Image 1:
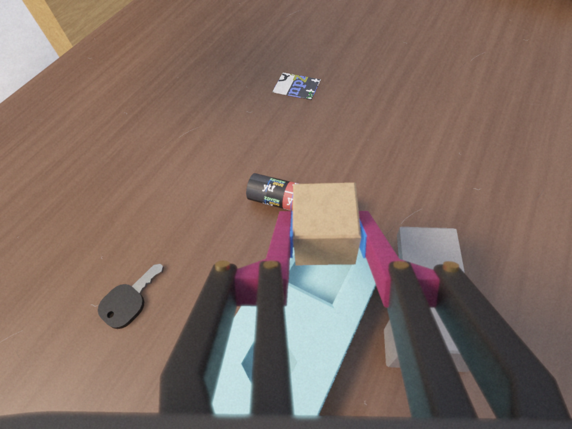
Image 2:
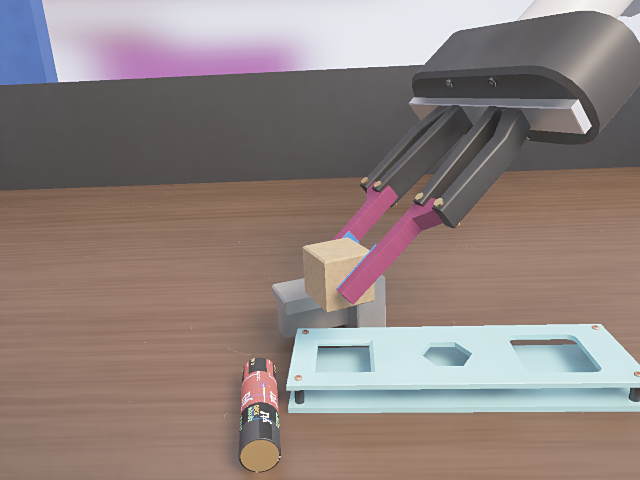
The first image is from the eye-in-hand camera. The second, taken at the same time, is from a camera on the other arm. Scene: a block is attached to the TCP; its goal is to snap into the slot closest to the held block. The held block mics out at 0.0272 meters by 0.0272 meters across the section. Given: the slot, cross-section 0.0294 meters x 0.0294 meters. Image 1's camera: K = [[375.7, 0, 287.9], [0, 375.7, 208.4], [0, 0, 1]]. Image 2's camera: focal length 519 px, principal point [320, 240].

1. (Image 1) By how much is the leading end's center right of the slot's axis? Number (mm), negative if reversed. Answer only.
2
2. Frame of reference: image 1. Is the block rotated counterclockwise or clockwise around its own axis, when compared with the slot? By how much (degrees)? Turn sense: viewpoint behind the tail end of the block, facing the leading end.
counterclockwise, 28°
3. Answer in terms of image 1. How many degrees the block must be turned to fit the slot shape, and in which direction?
28° clockwise
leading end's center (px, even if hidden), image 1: [324, 239]
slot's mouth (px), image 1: [319, 268]
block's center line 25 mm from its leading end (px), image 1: [325, 211]
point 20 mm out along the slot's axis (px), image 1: [319, 252]
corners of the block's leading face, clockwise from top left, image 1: [297, 217], [349, 216], [353, 263], [297, 264]
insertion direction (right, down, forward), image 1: [0.06, 0.54, 0.84]
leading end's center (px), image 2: [339, 297]
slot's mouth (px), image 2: [343, 355]
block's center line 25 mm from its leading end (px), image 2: [337, 253]
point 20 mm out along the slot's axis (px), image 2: [341, 322]
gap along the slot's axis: 34 mm
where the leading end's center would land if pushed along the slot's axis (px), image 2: [341, 353]
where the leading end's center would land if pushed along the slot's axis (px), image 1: [323, 268]
